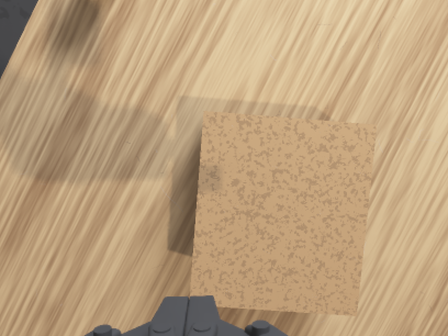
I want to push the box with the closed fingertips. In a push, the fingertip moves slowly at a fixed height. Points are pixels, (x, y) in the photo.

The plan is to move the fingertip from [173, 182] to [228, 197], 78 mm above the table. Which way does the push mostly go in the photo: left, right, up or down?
right

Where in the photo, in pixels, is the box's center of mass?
[272, 201]

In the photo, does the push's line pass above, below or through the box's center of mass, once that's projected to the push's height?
Through it

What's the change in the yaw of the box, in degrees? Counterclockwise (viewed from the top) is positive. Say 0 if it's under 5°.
0
